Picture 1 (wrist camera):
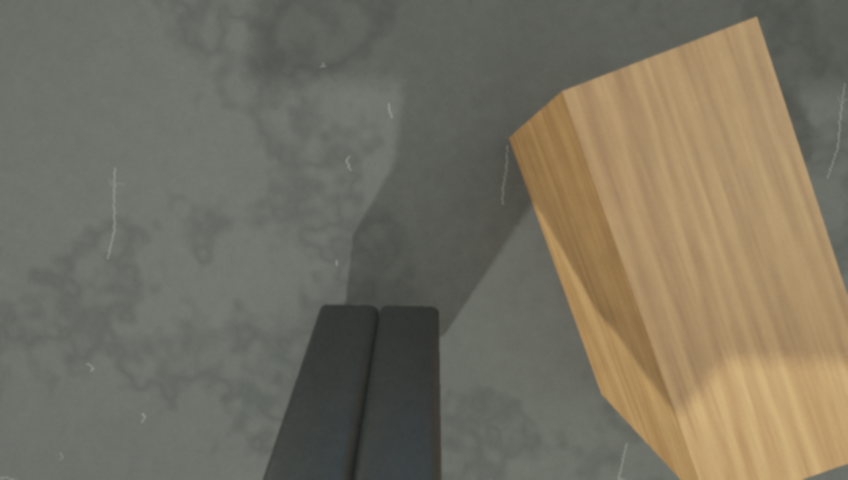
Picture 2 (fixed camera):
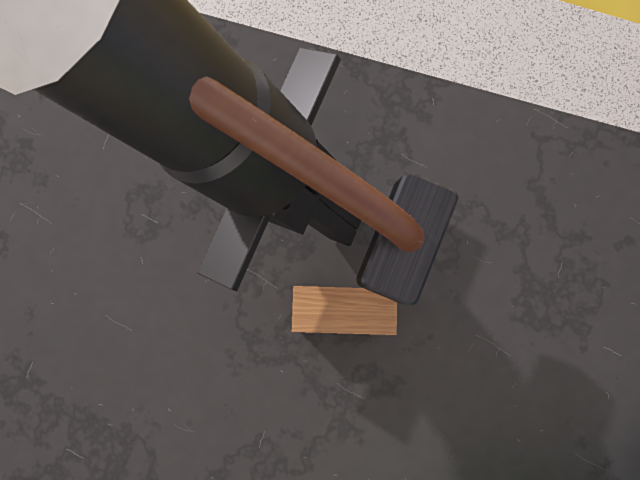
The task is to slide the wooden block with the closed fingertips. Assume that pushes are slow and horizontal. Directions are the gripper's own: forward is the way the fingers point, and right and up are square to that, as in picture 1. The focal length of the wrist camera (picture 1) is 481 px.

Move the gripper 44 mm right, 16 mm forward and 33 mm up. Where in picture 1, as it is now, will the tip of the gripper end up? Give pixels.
(588, 174)

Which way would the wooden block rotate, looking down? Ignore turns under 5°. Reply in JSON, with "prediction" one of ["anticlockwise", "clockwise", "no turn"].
{"prediction": "clockwise"}
